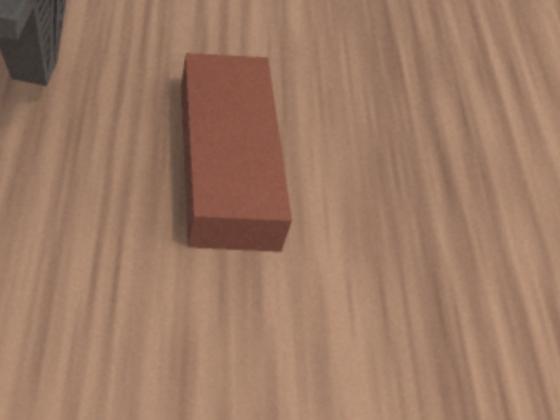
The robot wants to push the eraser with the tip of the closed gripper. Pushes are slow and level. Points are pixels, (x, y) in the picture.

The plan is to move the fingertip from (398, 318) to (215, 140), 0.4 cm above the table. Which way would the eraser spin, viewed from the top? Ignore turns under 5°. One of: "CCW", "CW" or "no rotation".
CW
